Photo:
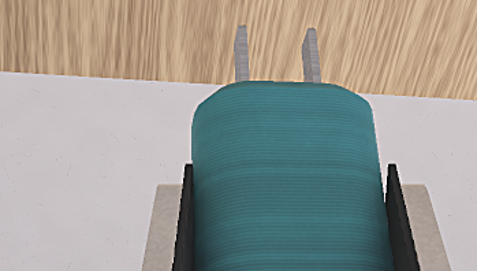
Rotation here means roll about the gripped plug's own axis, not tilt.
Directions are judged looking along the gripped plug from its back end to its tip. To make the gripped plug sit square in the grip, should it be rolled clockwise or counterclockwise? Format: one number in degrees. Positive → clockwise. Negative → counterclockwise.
-9

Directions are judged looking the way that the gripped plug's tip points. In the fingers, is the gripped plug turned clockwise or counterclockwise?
clockwise
